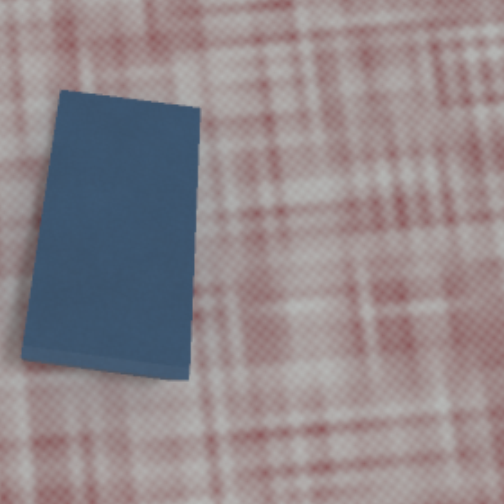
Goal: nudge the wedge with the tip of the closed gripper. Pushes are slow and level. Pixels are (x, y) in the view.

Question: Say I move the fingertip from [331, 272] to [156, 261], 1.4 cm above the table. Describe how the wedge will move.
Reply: It slides along with almost no turn.
